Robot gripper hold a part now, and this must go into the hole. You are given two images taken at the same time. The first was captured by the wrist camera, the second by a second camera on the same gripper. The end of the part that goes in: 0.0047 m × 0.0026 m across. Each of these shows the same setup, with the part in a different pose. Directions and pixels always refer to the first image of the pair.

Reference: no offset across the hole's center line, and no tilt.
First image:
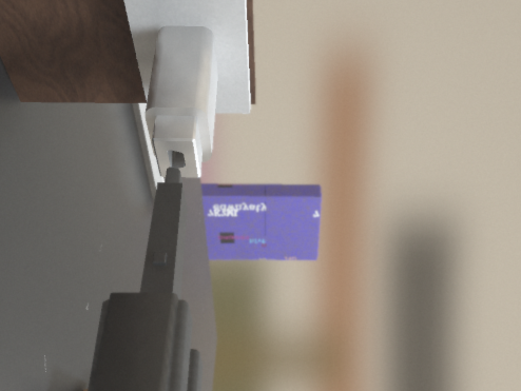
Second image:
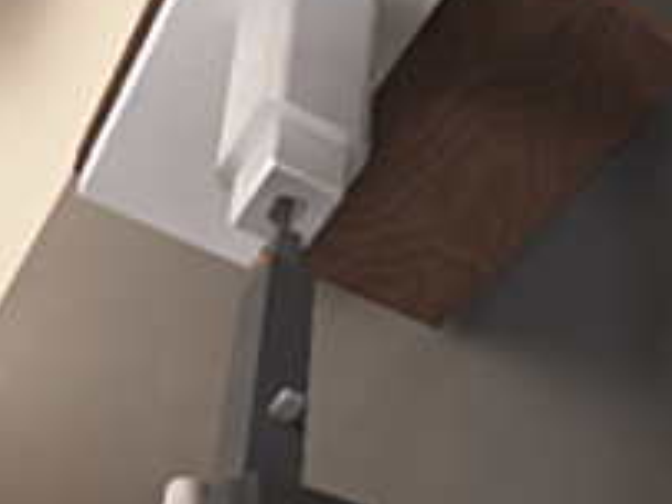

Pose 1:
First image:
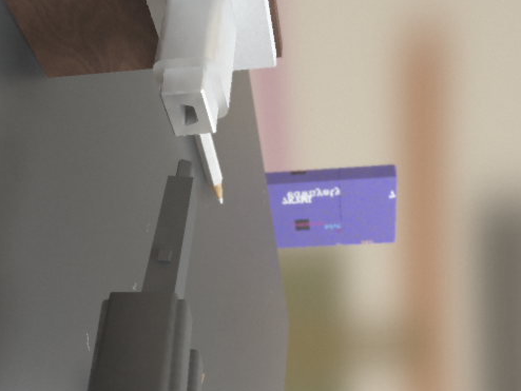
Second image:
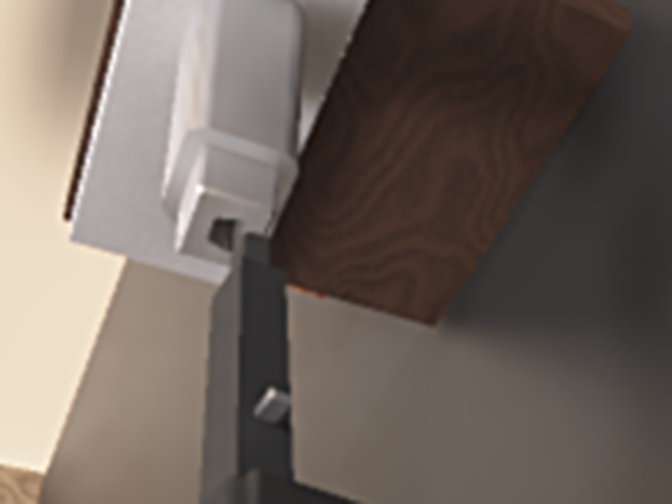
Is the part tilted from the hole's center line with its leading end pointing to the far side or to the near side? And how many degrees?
near side, 2 deg

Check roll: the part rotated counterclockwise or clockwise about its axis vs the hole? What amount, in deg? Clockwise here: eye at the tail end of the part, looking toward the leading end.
clockwise, 9 deg

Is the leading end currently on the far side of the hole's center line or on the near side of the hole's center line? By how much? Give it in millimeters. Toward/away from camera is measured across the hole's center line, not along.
far side, 6.5 mm

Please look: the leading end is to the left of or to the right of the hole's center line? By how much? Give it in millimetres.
right, 1.2 mm

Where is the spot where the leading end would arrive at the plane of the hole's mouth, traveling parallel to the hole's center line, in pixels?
[190, 141]
